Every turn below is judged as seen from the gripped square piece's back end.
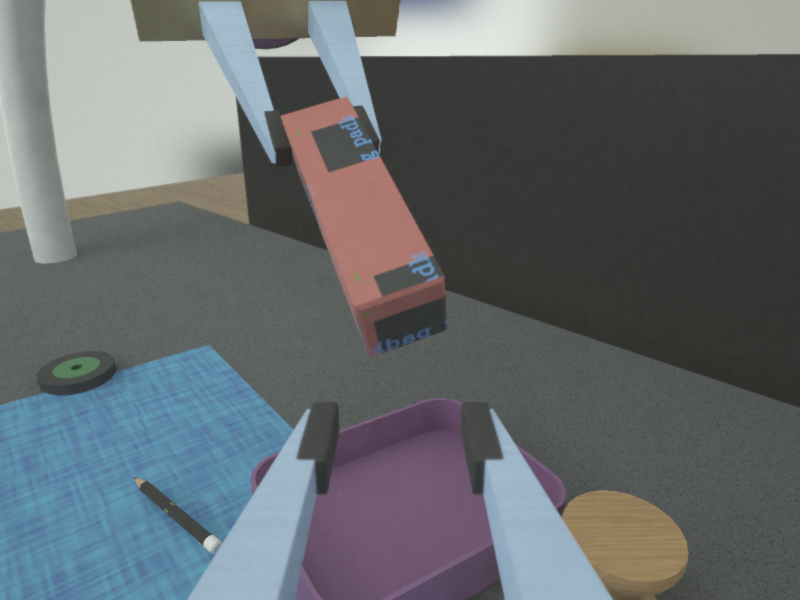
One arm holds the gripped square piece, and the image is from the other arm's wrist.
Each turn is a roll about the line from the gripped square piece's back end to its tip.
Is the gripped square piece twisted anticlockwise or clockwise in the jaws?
Clockwise

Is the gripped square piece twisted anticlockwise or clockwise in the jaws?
Clockwise
